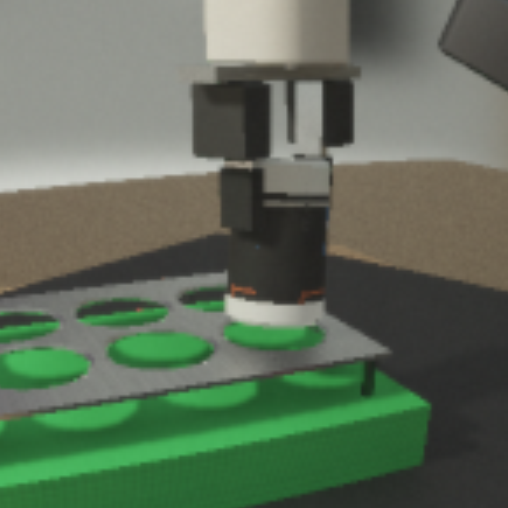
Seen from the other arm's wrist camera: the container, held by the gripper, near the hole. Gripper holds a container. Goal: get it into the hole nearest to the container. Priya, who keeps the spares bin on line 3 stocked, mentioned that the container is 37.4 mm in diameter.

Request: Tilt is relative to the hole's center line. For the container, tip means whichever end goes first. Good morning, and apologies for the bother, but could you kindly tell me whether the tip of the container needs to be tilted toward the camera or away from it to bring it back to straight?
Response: Away

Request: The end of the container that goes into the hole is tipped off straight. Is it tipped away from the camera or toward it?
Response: toward

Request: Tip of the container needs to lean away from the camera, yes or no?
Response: Yes
